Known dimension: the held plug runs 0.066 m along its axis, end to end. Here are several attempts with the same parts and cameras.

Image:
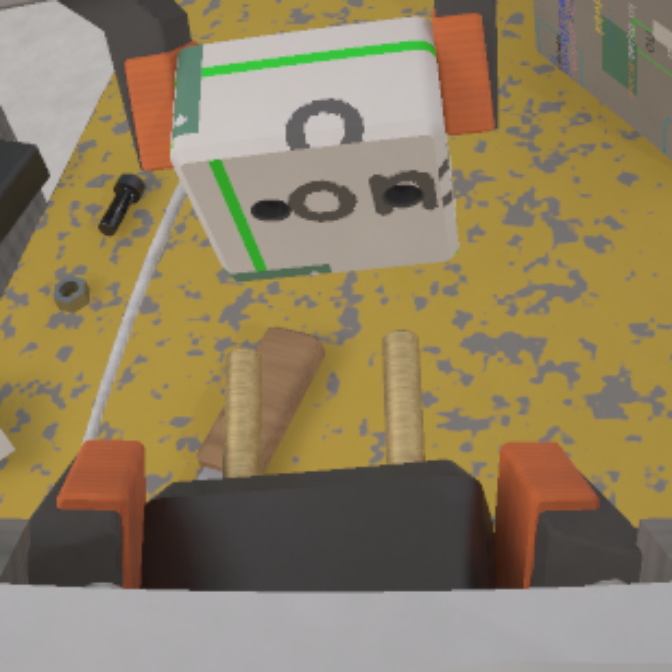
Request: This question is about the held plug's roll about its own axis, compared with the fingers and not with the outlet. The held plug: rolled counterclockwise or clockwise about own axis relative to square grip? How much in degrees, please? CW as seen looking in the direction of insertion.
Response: 16° counterclockwise

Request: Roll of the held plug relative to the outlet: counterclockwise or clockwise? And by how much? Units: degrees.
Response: 3° counterclockwise

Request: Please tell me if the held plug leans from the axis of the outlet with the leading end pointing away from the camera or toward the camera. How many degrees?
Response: 1° toward

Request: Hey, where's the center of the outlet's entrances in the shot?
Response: [336, 203]

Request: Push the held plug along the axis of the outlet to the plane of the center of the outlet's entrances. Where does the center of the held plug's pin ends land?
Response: [317, 148]

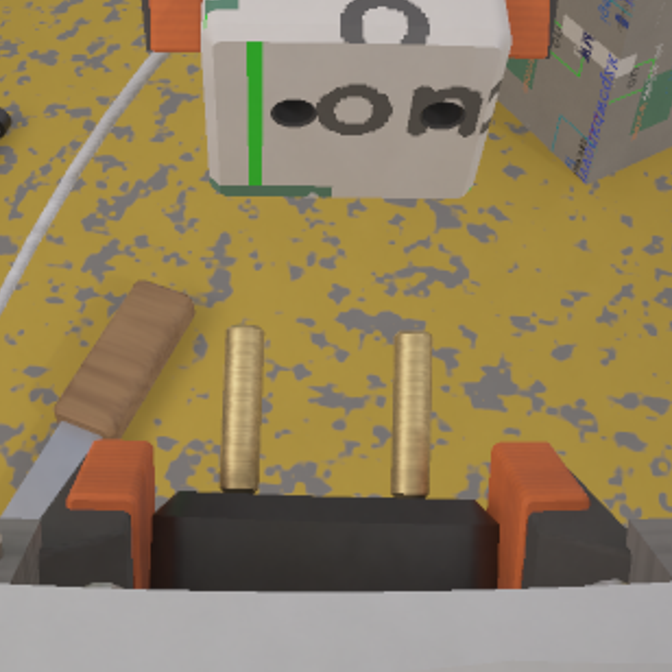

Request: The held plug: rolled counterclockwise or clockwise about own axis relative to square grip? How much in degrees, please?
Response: 0°

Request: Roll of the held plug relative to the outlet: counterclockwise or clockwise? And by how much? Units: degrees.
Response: 0°

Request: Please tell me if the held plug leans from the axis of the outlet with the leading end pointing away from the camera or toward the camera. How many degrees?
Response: 18° toward

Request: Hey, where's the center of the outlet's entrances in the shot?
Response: [368, 114]

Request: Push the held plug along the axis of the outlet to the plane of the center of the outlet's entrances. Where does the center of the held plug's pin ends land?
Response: [324, 114]
